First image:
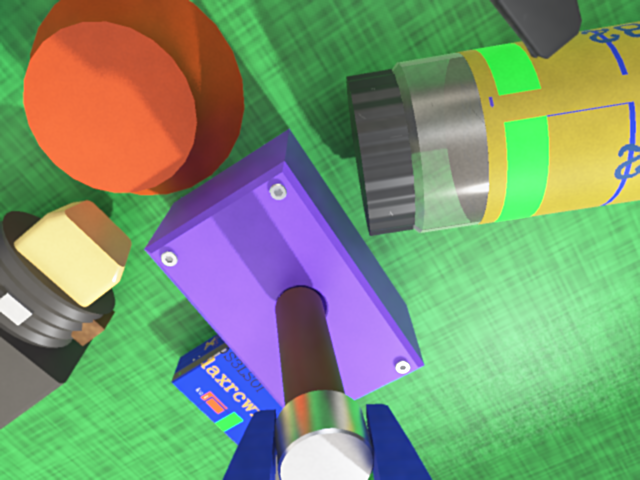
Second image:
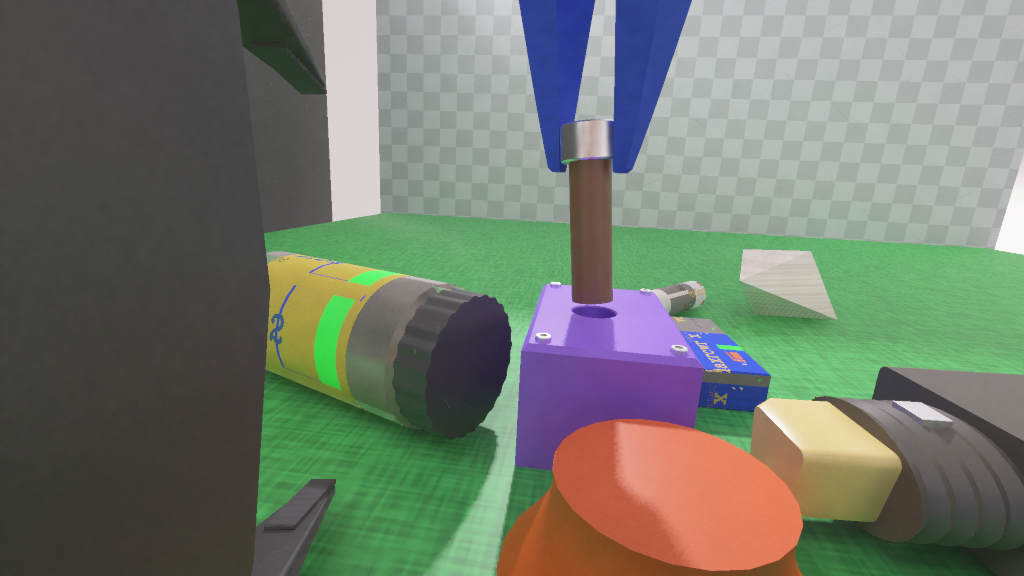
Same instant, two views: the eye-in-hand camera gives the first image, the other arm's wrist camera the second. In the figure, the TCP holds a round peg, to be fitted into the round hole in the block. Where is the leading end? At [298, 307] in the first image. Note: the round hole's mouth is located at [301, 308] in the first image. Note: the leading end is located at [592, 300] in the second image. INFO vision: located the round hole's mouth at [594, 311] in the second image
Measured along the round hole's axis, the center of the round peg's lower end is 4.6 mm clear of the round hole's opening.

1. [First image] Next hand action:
Swing the round peg's rear end 7 deg left, pivoting on its leading end. Shift the round peg 0.8 mm right and 3.1 mm farther from the camera. Then slide it straight in.
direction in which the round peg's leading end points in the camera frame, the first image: [-0.13, -0.42, 0.90]
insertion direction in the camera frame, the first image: [-0.01, -0.43, 0.90]
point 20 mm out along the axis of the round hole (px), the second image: [599, 254]
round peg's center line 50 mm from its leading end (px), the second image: [589, 145]
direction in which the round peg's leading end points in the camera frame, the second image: [0.05, 0.98, 0.18]
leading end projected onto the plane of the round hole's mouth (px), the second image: [590, 313]
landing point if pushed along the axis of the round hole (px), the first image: [299, 299]
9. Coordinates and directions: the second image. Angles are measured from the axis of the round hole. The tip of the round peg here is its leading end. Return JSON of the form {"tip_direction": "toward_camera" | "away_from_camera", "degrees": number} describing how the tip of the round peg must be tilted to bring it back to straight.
{"tip_direction": "away_from_camera", "degrees": 3}
